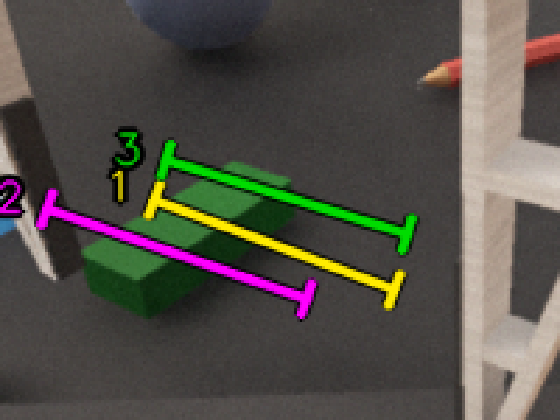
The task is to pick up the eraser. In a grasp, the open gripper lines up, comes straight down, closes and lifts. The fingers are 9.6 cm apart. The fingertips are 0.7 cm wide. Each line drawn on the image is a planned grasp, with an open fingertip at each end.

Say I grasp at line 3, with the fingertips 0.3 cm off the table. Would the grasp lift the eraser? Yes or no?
No
